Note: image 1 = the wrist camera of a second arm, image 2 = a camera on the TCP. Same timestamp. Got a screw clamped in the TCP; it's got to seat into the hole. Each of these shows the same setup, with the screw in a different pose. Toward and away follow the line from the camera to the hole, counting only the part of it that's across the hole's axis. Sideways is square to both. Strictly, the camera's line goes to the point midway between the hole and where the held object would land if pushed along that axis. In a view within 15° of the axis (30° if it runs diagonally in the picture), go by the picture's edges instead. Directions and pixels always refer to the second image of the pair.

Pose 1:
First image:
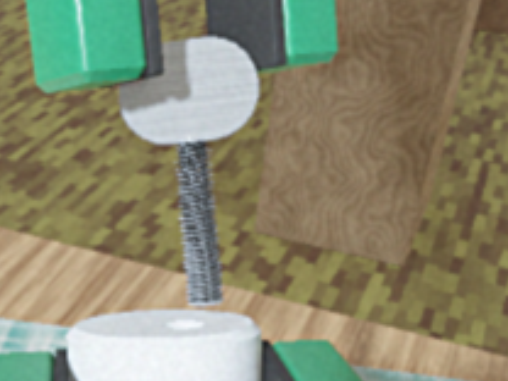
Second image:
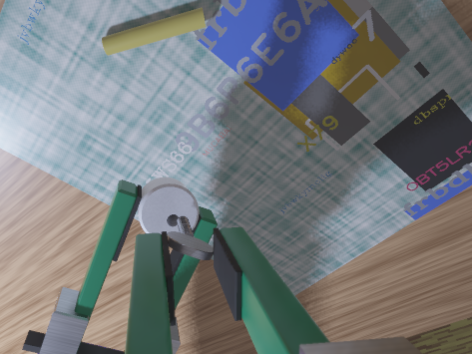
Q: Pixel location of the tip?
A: [182, 221]
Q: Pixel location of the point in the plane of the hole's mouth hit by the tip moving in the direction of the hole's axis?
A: [181, 219]
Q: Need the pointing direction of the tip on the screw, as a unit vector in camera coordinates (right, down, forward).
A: [-0.05, -0.31, 0.95]

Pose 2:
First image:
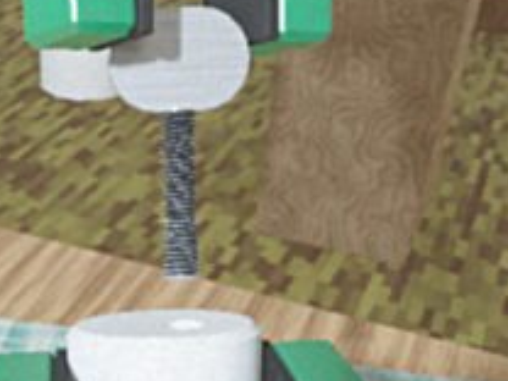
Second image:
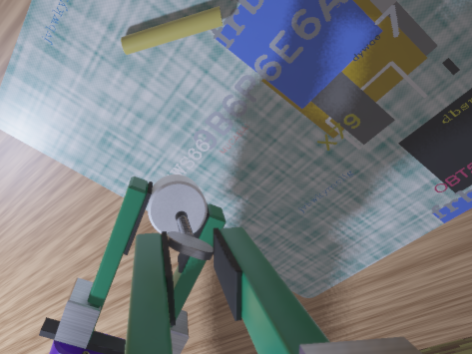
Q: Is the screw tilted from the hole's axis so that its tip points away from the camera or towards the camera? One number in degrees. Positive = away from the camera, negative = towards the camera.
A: 0
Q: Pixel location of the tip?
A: [182, 221]
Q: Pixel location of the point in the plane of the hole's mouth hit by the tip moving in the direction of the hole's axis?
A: [181, 217]
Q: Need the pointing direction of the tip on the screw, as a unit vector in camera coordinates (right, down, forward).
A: [-0.05, -0.31, 0.95]

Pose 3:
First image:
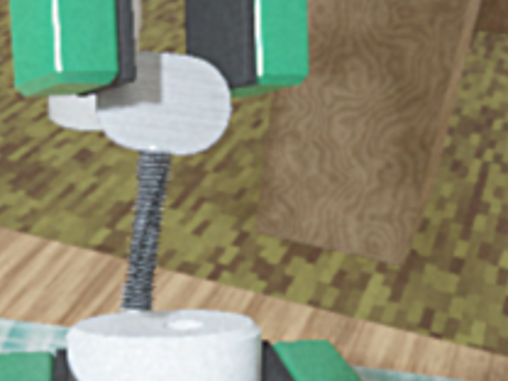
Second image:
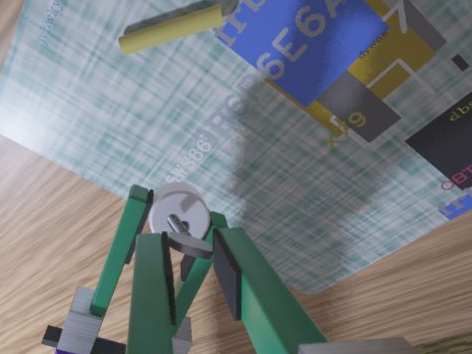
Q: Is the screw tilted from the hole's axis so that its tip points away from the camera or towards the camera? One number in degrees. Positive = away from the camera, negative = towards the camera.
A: -3
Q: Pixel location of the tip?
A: [172, 219]
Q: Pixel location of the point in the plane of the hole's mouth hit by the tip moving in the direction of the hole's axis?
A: [172, 218]
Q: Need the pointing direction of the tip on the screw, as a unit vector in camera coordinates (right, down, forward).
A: [-0.22, -0.34, 0.92]

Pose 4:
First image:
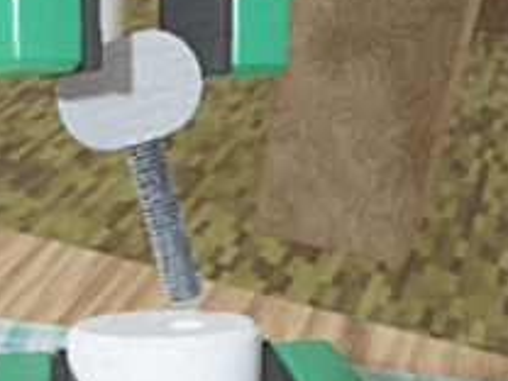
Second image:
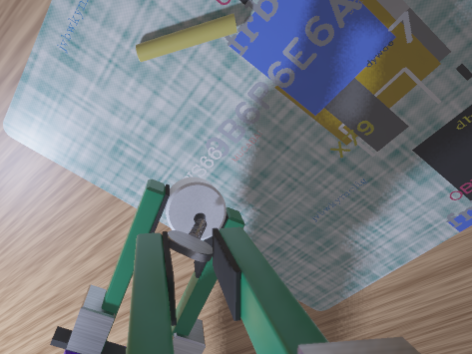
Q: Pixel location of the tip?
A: [201, 224]
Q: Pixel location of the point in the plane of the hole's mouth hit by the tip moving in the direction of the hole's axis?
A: [200, 221]
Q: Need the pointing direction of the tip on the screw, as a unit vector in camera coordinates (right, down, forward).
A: [0.23, -0.27, 0.93]

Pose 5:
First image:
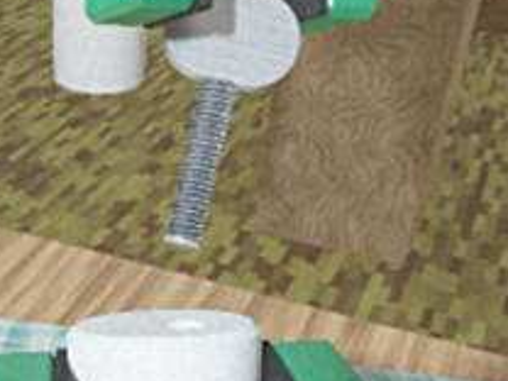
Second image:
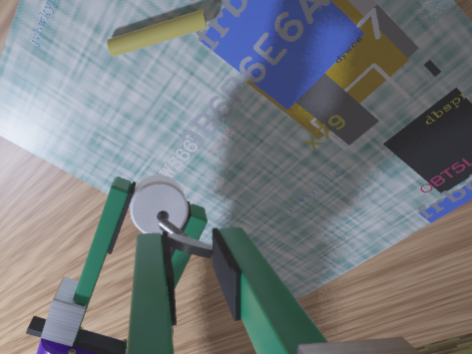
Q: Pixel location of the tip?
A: [163, 224]
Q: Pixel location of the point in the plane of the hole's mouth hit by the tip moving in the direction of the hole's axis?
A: [162, 216]
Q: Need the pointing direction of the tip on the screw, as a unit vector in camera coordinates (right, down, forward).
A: [-0.35, -0.26, 0.90]
